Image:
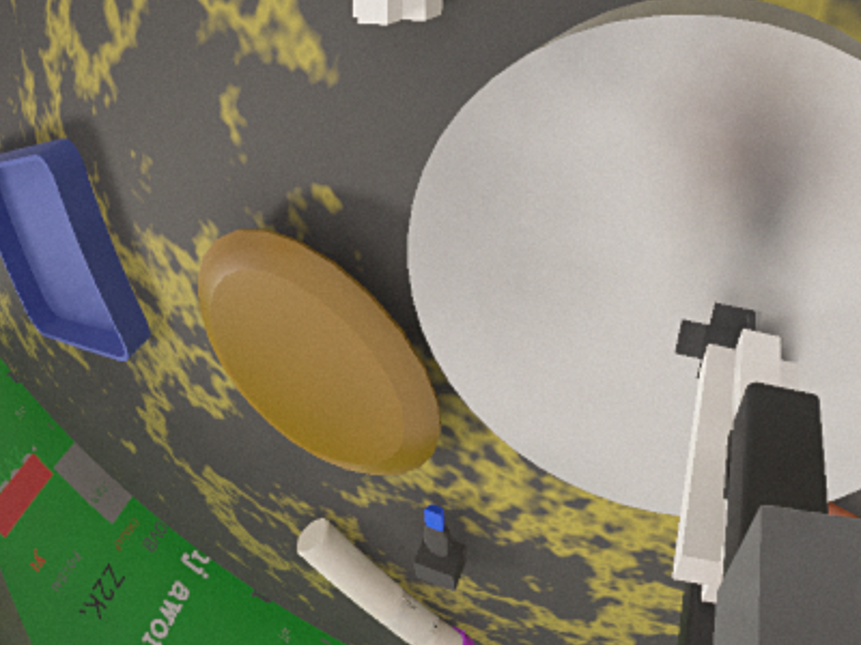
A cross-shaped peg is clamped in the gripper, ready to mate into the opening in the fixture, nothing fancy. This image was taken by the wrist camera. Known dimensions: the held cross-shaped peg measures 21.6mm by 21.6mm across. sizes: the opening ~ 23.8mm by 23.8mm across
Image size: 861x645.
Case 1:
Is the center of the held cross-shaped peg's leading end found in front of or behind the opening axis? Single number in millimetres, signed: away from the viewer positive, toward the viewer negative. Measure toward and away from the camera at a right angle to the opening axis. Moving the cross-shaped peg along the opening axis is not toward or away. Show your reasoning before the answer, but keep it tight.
Tip at (749, 367), opening at (727, 346)
Gap along the axis ≈ 2.5 mm
Pushed straight in, it lands at (749, 360)
Its miss has a component of 12.0 px away from the viewer
Scale that way ≈ 3.22 px/mm
Offset = 12.0 / 3.22 = 3.7 mm
Answer: +3.7
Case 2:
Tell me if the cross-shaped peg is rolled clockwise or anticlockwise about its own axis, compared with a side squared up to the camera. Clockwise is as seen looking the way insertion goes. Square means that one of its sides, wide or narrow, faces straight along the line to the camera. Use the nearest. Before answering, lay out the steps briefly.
Across its tip, its midline runs from (704, 357) to (792, 376)
Square to the camera, that would run from (703, 365) to (794, 369)
So it's rolled about 13° clockwise
Answer: Clockwise
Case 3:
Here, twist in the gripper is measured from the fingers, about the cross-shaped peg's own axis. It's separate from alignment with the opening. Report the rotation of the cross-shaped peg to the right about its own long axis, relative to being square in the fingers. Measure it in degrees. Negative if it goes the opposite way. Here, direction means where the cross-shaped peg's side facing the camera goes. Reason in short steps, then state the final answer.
Across its tip, its midline runs from (704, 357) to (792, 376)
Square in the fingers, that would run from (704, 357) to (792, 376)
So it's rolled about 0°
Answer: 0
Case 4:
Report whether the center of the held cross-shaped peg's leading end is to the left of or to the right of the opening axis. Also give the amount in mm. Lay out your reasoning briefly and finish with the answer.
Tip at (749, 367), opening at (727, 346)
Gap along the axis ≈ 2.5 mm
Pushed straight in, it lands at (749, 360)
Its miss has a component of 22.6 px to the right
Scale that way ≈ 4.22 px/mm
Offset = 22.6 / 4.22 = 5.4 mm
Answer: 5.4 mm right
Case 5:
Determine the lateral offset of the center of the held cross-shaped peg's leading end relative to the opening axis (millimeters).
6.5
